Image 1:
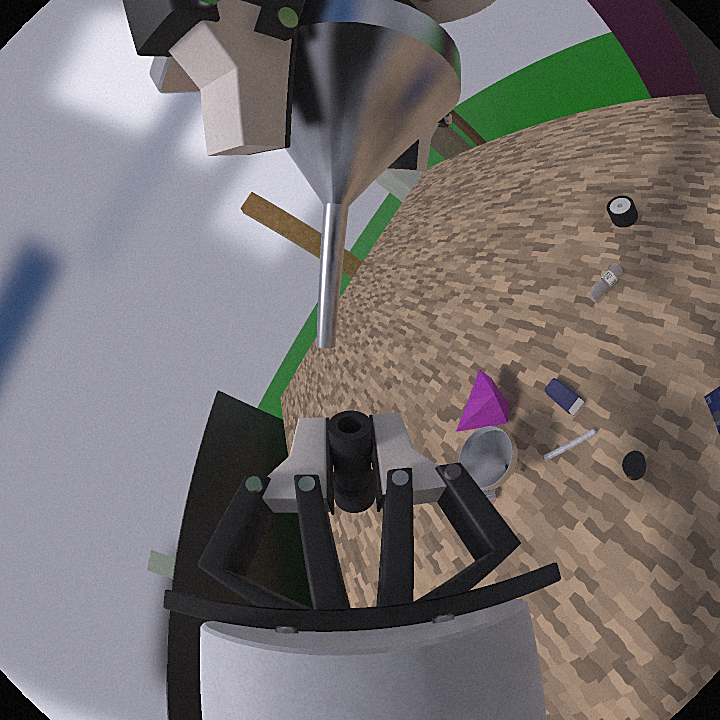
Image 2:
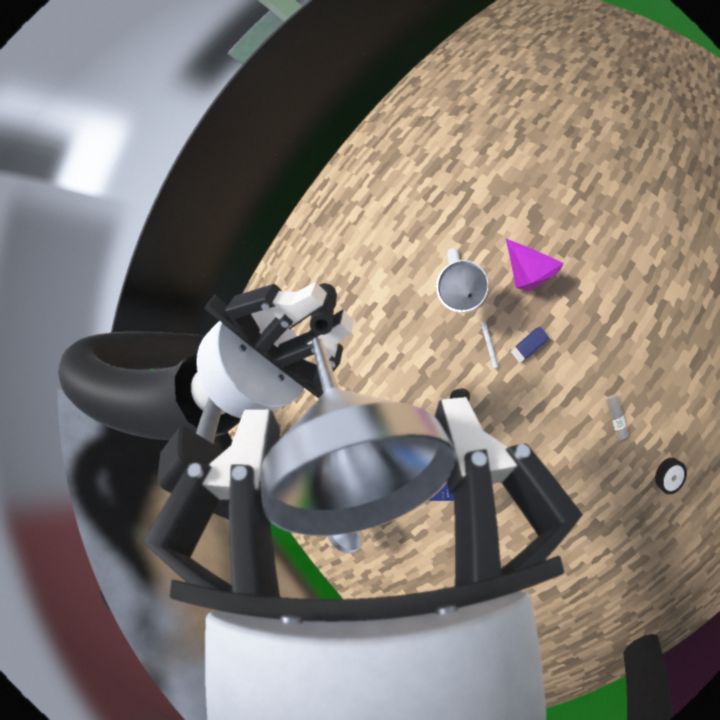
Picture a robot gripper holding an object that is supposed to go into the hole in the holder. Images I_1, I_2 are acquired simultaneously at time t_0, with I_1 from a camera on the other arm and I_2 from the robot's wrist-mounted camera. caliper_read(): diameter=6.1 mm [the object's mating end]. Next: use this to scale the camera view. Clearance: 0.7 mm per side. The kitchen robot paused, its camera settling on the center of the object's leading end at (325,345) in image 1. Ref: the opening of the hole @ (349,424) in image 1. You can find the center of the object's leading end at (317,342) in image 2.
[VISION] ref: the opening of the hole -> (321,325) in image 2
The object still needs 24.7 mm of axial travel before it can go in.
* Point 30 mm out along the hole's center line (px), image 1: (344,332)
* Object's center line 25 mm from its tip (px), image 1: (332,247)
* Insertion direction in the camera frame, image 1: [0.03, 0.86, 0.51]
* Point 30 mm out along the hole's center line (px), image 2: (318,359)
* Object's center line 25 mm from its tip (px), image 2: (326,376)
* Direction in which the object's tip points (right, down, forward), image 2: [-0.27, -0.59, 0.76]
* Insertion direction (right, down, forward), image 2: [-0.05, -0.63, 0.78]
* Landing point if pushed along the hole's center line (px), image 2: (320,315)
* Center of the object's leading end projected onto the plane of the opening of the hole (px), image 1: (333,417)
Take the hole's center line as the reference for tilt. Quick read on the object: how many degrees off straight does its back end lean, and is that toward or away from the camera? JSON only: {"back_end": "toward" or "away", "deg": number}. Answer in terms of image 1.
{"back_end": "away", "deg": 10}
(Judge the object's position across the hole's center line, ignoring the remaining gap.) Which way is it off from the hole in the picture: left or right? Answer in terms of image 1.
Left
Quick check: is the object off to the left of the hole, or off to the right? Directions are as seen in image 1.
It's off to the left.
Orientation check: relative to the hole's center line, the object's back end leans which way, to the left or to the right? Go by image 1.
Right
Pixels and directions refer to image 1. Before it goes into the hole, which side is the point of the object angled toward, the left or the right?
It's angled toward the left.
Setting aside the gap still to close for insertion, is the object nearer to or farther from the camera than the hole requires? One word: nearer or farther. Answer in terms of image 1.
farther
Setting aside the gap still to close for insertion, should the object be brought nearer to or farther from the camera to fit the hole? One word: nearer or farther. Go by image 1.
nearer
